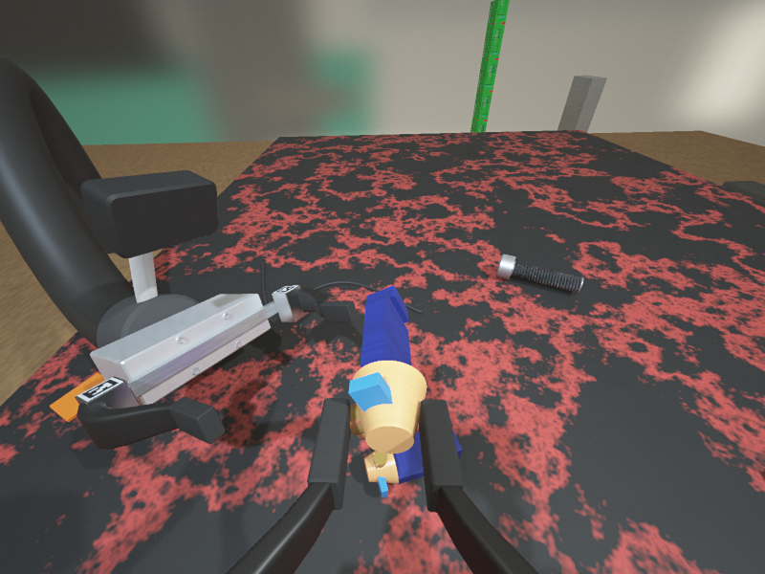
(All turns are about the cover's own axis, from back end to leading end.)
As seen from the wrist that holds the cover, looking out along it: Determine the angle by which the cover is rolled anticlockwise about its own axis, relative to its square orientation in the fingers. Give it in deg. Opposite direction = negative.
+26
